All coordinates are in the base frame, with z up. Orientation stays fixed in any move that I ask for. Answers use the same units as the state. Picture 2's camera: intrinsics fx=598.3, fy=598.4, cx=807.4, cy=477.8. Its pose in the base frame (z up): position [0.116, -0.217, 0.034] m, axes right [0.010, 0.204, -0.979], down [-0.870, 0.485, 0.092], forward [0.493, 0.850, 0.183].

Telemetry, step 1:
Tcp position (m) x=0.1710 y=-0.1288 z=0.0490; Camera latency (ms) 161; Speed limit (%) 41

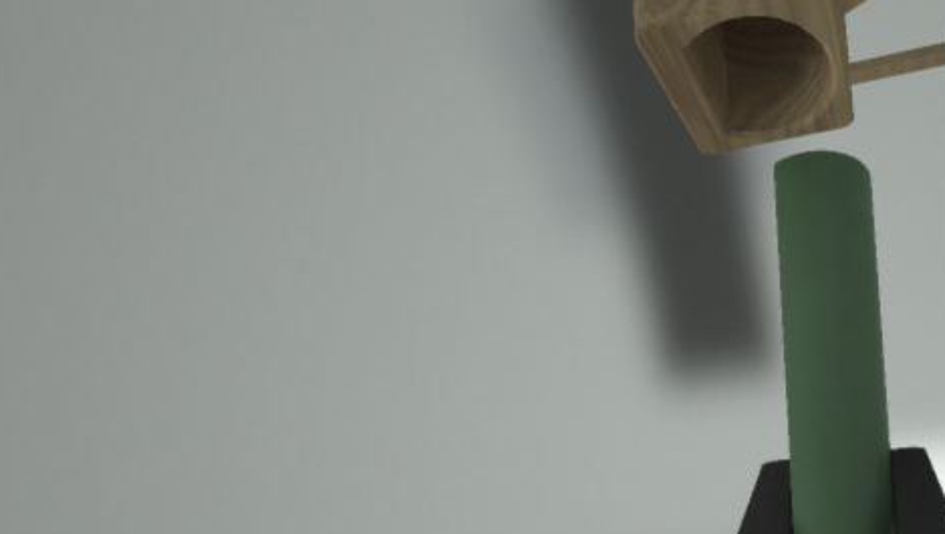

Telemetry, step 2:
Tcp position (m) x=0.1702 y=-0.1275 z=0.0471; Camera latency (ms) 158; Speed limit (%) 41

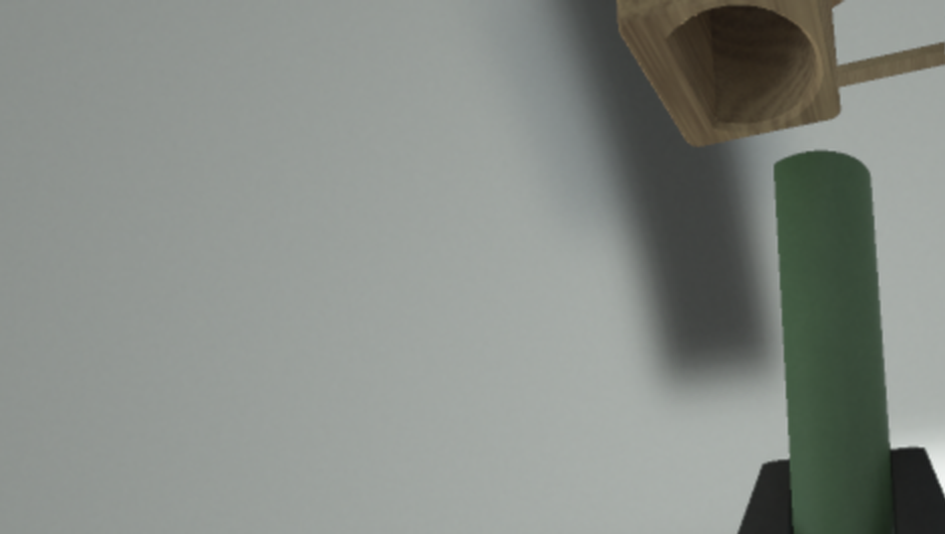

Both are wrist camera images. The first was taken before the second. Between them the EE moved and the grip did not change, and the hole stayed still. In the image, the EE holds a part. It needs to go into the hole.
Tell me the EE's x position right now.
0.1702
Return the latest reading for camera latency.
158 ms
